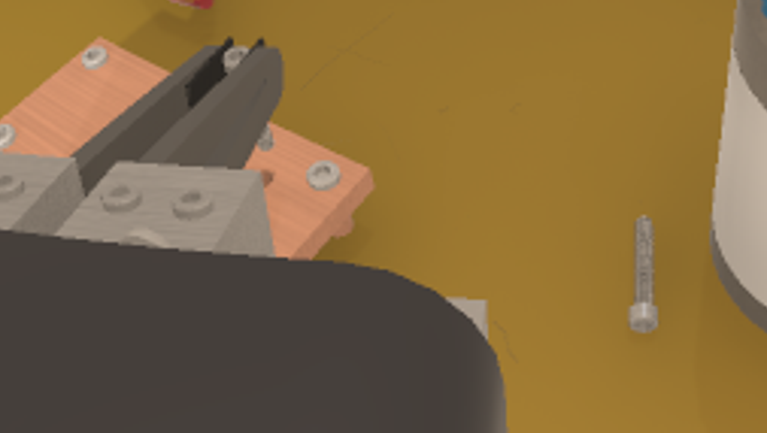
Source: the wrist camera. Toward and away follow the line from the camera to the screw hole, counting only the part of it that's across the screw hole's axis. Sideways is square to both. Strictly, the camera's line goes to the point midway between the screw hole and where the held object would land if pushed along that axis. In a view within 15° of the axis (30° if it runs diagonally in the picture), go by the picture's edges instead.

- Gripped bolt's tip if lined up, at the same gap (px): (253, 157)
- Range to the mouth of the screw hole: 16.3 cm
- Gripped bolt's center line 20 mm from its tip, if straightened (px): (236, 54)

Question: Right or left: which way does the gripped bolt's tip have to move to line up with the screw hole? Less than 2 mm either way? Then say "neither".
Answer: Left

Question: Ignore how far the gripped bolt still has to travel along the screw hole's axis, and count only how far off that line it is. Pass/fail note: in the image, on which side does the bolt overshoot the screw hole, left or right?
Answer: Right

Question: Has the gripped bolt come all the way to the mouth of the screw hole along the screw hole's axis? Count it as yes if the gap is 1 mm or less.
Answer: No
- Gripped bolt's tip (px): (266, 145)

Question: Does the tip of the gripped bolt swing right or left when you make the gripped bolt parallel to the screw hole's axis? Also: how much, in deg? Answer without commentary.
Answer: 0 degrees
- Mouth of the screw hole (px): (260, 176)
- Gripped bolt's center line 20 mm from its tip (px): (237, 58)

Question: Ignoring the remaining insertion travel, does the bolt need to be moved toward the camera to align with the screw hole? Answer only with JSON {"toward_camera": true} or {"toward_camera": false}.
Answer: {"toward_camera": true}

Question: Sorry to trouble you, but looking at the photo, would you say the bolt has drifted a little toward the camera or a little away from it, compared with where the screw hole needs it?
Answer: away
